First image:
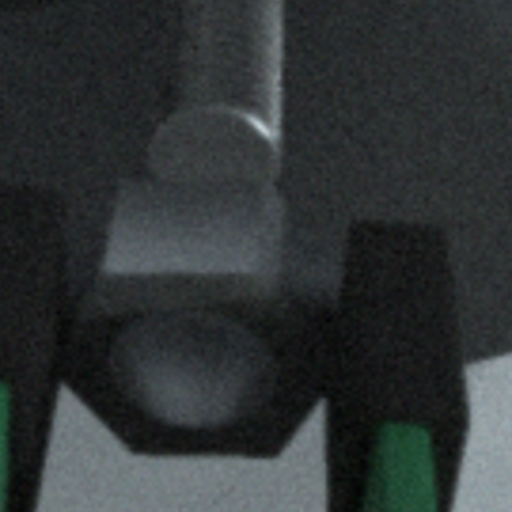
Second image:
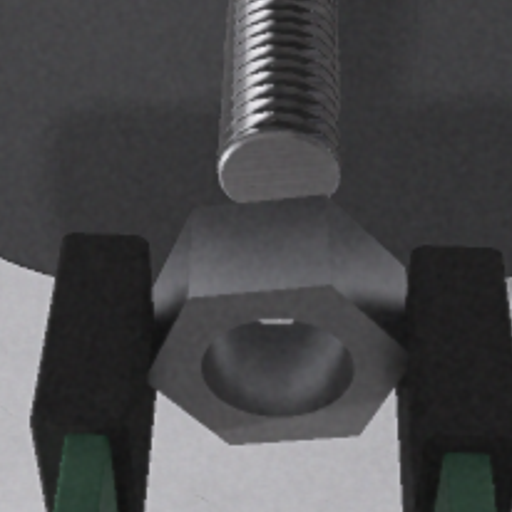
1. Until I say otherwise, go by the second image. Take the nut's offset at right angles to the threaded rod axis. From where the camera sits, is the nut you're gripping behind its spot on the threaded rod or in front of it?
In front
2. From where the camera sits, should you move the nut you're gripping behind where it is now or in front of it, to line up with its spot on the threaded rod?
Behind
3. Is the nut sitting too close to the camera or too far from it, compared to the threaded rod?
Too close
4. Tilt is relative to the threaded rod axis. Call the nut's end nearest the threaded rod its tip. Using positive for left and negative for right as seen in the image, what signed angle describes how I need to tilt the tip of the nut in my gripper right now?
-2°
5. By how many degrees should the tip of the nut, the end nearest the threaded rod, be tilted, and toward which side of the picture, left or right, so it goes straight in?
2° to the right
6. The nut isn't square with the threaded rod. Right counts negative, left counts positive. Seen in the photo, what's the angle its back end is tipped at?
-2°
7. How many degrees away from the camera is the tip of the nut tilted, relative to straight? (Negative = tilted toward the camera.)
3°
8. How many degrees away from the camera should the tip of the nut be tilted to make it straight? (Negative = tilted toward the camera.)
-3°
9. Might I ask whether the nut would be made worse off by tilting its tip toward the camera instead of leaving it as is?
No
